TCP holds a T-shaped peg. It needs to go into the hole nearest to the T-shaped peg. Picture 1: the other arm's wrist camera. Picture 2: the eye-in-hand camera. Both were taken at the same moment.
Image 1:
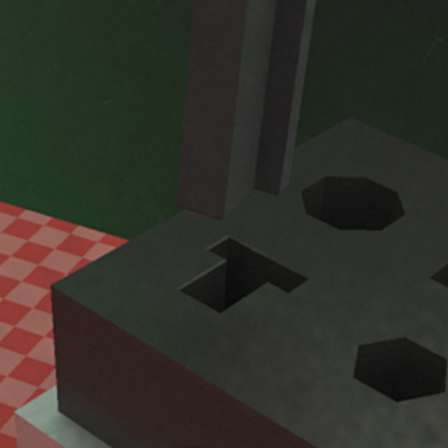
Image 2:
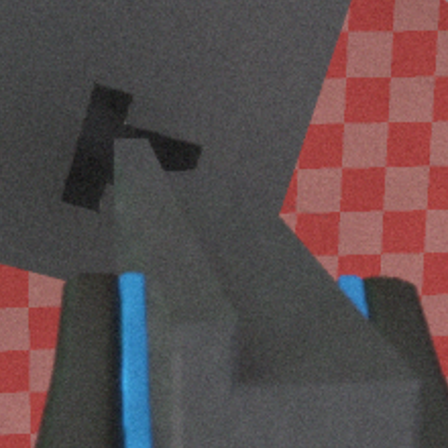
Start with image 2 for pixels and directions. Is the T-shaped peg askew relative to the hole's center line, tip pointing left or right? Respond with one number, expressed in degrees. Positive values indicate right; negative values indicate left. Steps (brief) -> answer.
Tip at (176, 198)
50 mm back along its center line: (231, 308)
If it were straight, that would be at (274, 316)
The difference has a component of 42.9 px left
At about 11.27 px/mm, that's 42.9 / 11.27 = 3.8 mm
Its tail end leans asin(3.8 / 50) = 4° that way, so its tip points right
Answer: +4

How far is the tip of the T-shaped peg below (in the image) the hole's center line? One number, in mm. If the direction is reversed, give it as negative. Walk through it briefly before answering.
Tip at (176, 198), hole at (136, 160)
Gap along the axis ≈ 16.4 mm
Pushed straight in, it lands at (156, 174)
Its miss has a component of 14.4 px down in the image
Scale that way ≈ 7.09 px/mm
Offset = 14.4 / 7.09 = 2.0 mm
Answer: +2.0

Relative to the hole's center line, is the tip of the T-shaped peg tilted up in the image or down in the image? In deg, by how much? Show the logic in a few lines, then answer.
Tip at (176, 198)
50 mm back along its center line: (231, 308)
If it were straight, that would be at (274, 316)
The difference has a component of 8.3 px up in the image
At about 10.99 px/mm, that's 8.3 / 10.99 = 0.8 mm
Its tail end leans asin(0.8 / 50) = 1° that way, so its tip points down in the image
Answer: down, 1°

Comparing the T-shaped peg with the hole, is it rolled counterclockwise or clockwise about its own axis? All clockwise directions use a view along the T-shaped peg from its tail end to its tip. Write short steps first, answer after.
Across its tip, its midline runs from (119, 200) to (234, 197)
Matched to the hole, that would run from (121, 182) to (231, 214)
So it's rolled about 18° counterclockwise
Answer: counterclockwise

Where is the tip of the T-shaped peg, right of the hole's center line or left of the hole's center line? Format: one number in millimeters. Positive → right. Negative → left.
+2.9

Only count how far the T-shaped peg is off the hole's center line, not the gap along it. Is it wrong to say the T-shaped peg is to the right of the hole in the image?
No
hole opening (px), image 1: (234, 277)
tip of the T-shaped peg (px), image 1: (221, 193)
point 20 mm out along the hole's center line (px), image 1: (242, 167)
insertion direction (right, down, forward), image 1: [-0.06, 0.74, 0.67]
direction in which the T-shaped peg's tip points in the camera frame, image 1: [-0.10, 0.78, 0.62]
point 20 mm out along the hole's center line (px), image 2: (158, 189)
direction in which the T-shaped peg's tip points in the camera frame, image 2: [-0.01, -0.21, 0.98]
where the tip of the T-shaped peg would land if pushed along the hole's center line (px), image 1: (215, 283)
